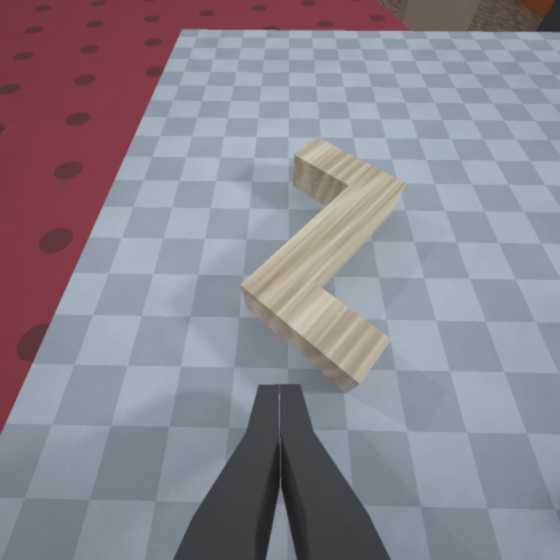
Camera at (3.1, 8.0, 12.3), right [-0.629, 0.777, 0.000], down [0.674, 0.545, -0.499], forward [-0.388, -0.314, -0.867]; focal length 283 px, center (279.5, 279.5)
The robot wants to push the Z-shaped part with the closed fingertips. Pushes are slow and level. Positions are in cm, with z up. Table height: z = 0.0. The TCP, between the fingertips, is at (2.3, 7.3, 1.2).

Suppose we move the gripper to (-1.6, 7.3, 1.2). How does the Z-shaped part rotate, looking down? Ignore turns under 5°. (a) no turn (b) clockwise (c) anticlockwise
c
